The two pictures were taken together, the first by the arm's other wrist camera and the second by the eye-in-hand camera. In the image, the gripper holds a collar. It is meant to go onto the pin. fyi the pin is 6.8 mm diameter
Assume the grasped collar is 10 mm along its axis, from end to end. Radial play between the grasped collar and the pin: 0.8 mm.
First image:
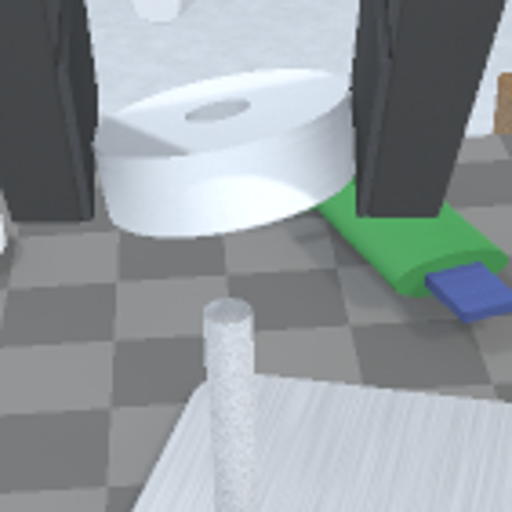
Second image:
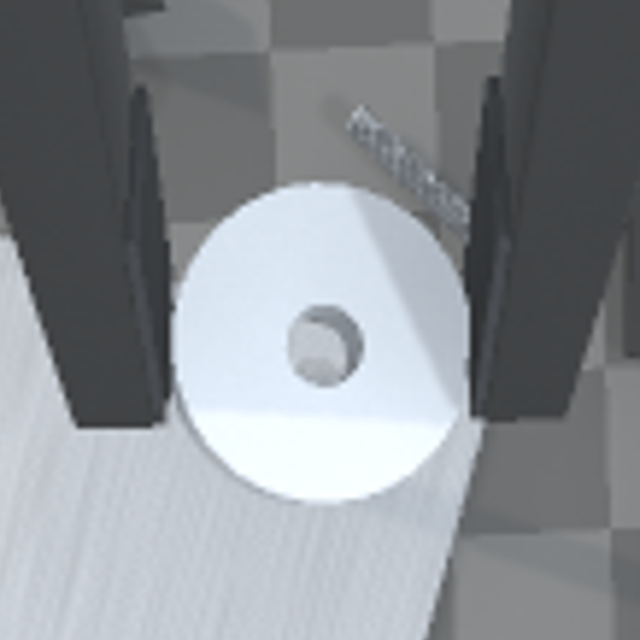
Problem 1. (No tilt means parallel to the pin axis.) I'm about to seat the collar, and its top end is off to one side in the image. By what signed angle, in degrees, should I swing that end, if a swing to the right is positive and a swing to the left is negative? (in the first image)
8°
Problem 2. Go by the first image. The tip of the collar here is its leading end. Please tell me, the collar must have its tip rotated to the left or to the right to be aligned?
To the left.
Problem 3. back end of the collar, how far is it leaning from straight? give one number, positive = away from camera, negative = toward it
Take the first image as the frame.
+7°
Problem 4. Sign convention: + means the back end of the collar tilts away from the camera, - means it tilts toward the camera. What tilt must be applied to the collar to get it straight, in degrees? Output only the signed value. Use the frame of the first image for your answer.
-7
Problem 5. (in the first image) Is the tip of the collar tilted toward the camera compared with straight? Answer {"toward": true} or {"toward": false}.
{"toward": true}
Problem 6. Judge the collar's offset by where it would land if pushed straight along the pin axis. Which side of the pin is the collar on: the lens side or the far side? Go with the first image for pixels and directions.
the far side
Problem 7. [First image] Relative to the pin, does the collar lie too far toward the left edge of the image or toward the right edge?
It lies too far toward the right edge.
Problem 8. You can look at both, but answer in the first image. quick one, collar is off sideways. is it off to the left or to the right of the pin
to the right
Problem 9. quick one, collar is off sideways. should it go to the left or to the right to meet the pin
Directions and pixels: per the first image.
to the left
